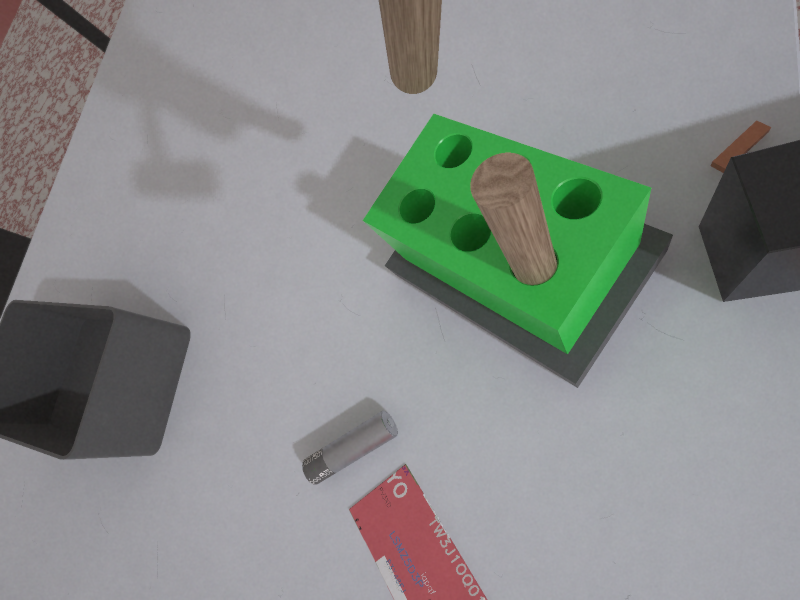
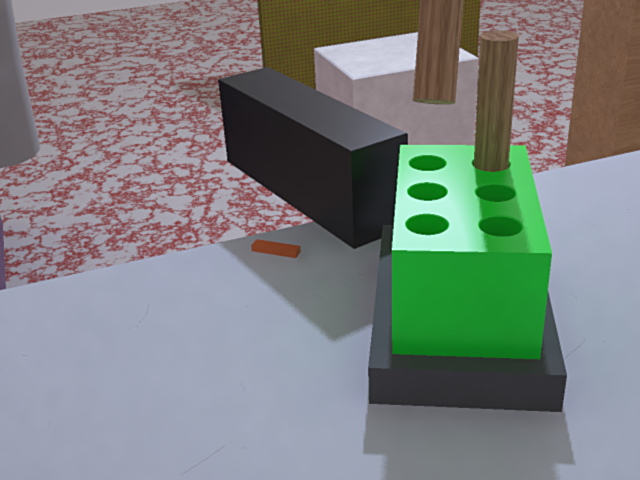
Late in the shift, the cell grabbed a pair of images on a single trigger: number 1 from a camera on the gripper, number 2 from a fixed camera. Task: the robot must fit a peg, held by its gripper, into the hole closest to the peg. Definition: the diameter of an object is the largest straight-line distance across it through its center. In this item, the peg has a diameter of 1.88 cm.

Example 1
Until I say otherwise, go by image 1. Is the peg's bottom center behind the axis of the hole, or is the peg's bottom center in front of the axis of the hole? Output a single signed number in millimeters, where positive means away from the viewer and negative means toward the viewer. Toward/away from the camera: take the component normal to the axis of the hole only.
-4.5

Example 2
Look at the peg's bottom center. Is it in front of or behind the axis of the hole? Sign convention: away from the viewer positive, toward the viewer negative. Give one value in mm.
-4.5

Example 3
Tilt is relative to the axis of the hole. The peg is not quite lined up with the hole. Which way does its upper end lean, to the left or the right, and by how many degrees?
To the right, 12°

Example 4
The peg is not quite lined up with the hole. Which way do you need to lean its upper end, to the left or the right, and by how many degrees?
To the left, 12°

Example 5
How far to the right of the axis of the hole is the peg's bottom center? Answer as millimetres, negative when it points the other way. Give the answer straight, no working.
+0.8

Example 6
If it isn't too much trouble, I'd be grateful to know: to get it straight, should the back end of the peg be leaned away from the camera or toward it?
Away
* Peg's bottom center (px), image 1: (413, 70)
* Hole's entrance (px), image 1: (452, 150)
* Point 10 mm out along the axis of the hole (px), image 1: (446, 139)
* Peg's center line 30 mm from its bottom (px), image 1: (411, 23)
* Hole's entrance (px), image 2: (427, 224)
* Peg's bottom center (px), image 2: (433, 101)
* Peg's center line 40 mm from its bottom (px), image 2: (441, 10)
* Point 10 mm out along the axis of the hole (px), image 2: (427, 205)
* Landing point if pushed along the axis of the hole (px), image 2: (430, 219)
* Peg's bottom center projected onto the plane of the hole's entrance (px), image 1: (457, 155)

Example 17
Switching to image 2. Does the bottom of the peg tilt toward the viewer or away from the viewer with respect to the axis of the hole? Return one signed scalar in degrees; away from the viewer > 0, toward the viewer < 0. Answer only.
-28

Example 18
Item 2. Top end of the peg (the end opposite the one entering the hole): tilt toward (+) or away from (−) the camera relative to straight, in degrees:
-28°
